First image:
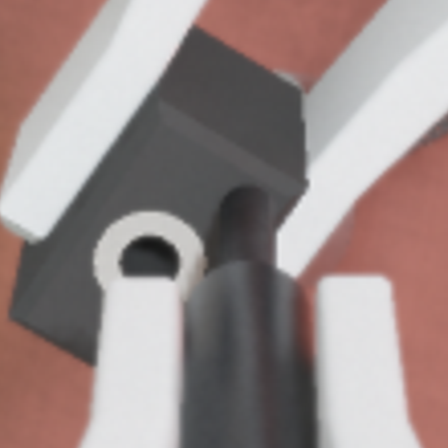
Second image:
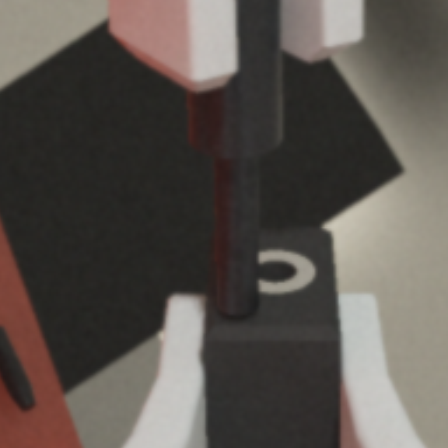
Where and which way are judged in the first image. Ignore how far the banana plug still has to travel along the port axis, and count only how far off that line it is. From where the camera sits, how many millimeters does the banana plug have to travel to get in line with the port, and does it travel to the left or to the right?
6.9 mm, to the left
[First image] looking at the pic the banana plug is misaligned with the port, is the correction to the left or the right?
to the left
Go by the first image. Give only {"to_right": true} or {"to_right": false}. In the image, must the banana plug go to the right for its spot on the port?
{"to_right": false}
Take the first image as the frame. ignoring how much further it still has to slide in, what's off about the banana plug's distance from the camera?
it's too close
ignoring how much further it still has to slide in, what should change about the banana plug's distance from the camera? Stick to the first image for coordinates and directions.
make it farther
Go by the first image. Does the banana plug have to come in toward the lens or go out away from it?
out
